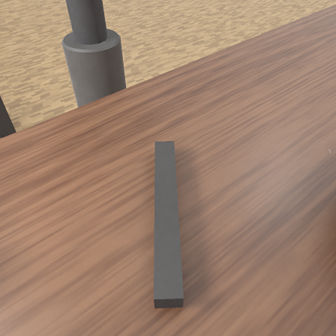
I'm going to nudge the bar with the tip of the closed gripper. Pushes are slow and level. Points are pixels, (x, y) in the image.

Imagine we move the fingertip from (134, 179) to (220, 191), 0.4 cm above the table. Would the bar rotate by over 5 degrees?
Yes.
